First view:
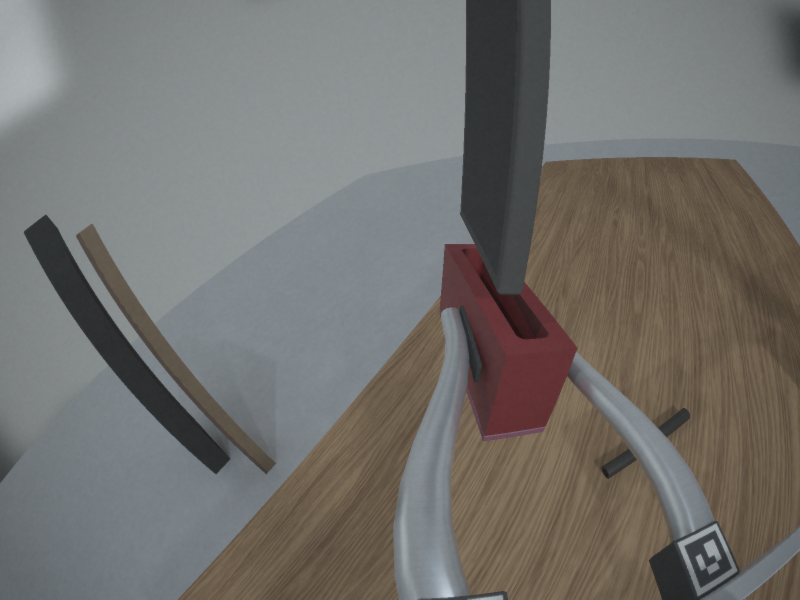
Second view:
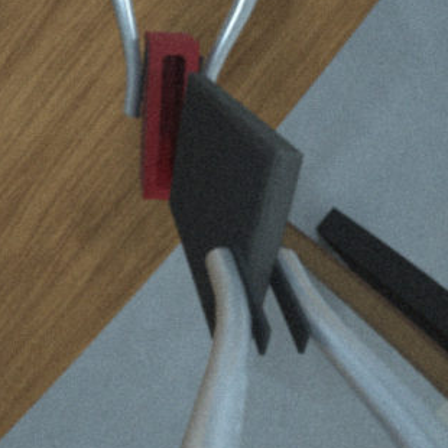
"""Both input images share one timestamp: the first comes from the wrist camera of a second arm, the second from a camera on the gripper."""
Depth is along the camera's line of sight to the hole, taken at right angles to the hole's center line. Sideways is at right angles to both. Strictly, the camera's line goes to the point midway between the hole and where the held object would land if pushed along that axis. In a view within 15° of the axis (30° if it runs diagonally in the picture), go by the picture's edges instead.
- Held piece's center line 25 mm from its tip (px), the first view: [490, 183]
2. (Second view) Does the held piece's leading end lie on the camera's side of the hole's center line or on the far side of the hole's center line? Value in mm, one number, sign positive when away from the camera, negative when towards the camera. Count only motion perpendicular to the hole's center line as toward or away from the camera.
5.8
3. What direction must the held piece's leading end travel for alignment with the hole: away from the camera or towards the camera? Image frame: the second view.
Towards
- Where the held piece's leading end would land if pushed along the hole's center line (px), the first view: [480, 279]
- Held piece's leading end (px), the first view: [484, 247]
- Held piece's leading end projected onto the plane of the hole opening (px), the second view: [181, 132]
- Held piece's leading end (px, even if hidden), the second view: [185, 140]
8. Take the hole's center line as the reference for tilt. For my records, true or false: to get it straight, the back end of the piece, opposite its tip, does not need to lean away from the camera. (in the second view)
False
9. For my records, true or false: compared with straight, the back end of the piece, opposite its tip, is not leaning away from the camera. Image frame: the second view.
True
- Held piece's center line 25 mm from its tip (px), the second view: [194, 156]
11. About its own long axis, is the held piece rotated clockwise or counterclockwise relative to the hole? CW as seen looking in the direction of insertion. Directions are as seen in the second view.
Clockwise
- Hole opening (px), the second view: [170, 124]
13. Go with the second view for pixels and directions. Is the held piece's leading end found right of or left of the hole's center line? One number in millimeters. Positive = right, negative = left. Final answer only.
4.0
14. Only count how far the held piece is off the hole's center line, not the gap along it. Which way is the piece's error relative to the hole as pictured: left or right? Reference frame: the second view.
Right
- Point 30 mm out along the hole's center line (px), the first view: [508, 209]
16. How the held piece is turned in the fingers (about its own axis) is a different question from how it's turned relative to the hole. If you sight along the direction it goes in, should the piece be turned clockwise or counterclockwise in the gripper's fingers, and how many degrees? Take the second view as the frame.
Counterclockwise, 5 degrees
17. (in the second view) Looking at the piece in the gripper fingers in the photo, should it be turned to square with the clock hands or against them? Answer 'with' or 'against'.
against
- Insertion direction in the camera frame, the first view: [-0.01, 0.86, 0.50]
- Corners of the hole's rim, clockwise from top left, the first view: [460, 248], [483, 248], [551, 337], [518, 340]
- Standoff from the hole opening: 13.6 mm
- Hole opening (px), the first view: [497, 283]
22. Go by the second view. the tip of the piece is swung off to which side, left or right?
left
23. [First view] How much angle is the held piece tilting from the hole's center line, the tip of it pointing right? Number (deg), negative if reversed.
1
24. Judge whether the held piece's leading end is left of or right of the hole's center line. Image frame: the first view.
Left
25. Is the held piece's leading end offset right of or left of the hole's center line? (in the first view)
Left
